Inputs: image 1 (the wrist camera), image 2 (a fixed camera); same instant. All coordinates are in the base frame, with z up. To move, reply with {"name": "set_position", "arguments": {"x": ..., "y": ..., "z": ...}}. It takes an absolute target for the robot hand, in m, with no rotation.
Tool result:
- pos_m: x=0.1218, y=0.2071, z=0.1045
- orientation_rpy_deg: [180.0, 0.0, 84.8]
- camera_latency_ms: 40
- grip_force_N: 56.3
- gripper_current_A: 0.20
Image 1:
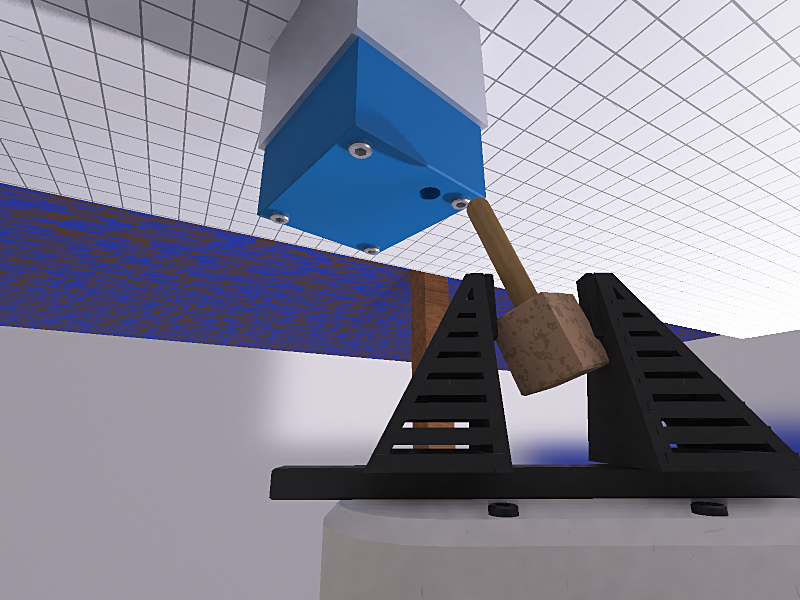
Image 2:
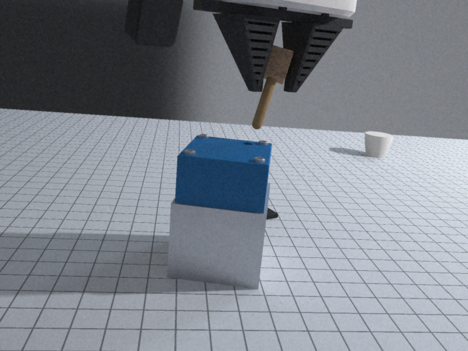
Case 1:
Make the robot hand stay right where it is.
{"name": "set_position", "arguments": {"x": 0.1218, "y": 0.2071, "z": 0.1045}}
